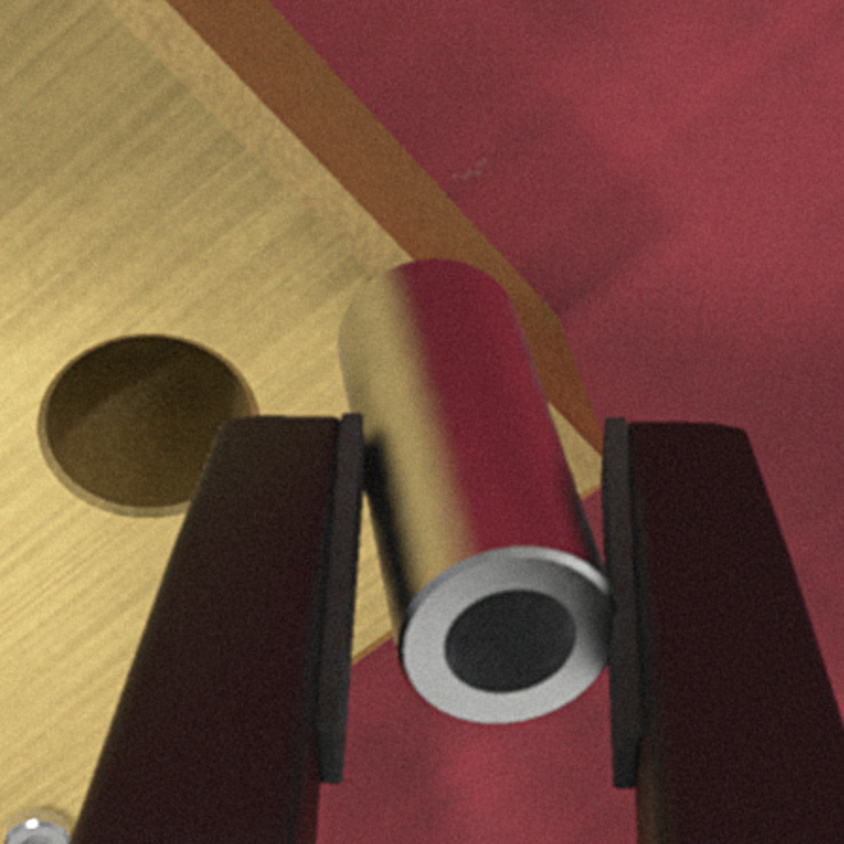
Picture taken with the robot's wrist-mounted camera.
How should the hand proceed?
Move the grasped spacer 16.9 mm left and 6.8 mm farther from the camera. Then push it straight in.
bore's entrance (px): (149, 428)
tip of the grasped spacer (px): (428, 340)
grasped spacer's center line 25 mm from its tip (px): (502, 611)
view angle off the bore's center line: 33 degrees
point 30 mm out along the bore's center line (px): (166, 766)
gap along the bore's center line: 5.4 mm
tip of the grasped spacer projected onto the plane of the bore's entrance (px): (416, 293)
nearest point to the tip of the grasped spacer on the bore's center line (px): (152, 479)
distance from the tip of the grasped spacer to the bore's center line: 18.2 mm
